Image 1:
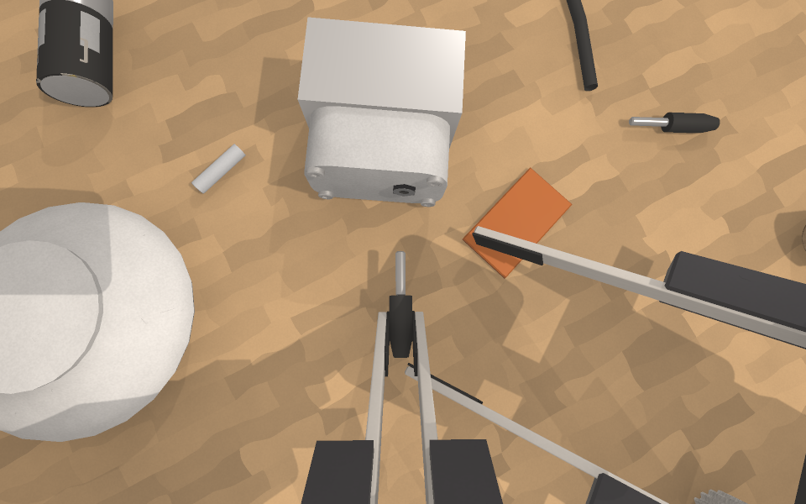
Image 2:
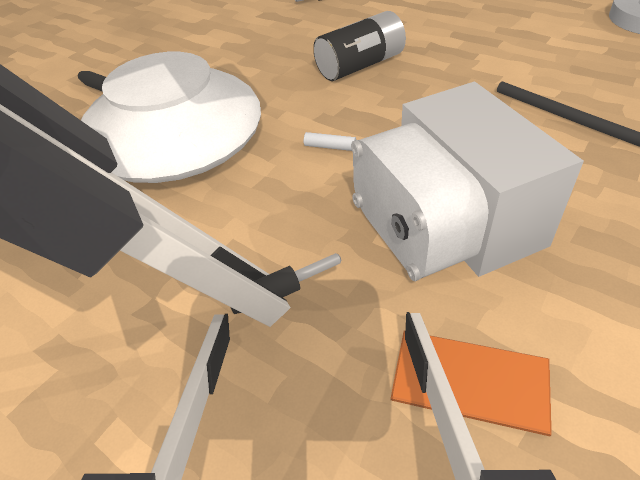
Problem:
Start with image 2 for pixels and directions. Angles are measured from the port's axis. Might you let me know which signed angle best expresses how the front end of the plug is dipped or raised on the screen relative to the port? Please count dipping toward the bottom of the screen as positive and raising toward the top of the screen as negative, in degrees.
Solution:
-2.7°
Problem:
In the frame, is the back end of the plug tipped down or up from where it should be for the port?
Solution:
down
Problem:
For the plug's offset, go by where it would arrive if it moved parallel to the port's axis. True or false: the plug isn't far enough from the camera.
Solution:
False
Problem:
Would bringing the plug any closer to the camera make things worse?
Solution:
No
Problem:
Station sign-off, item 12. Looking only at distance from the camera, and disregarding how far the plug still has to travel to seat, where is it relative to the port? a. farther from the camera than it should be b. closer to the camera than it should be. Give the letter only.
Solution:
a
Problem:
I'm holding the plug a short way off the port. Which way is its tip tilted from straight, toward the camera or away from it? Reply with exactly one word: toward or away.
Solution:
away
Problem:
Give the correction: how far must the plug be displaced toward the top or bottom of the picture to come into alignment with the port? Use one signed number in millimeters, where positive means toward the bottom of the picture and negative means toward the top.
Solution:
-2.7 mm
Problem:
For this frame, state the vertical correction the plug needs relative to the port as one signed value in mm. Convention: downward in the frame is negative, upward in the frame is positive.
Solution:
+2.7 mm
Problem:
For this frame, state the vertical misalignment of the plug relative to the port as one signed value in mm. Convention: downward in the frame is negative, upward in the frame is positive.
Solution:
-2.7 mm
